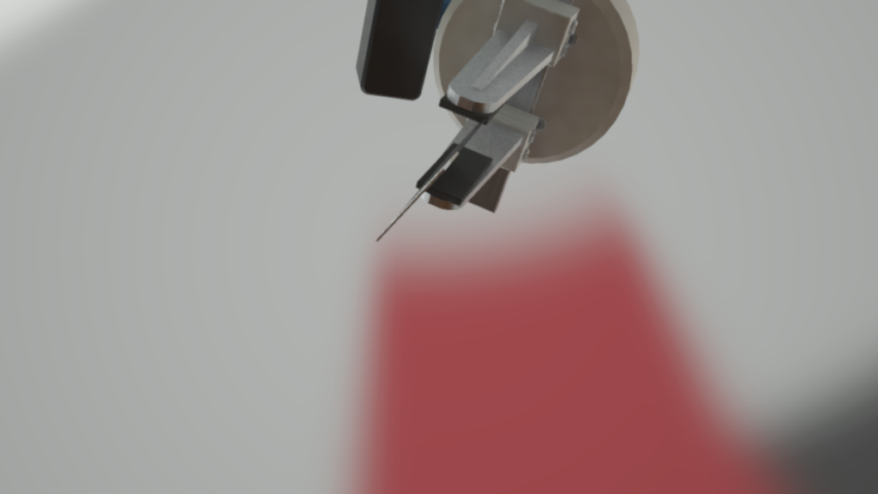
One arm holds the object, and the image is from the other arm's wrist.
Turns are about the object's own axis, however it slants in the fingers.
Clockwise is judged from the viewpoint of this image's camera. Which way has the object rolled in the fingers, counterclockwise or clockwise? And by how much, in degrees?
Clockwise, 23°

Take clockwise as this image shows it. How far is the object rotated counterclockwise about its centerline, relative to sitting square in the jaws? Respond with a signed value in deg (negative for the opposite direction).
-23

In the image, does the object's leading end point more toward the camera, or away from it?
Toward

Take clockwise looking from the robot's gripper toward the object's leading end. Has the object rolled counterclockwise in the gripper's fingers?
Yes

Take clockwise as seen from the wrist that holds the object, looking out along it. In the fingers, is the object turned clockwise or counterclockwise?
Counterclockwise
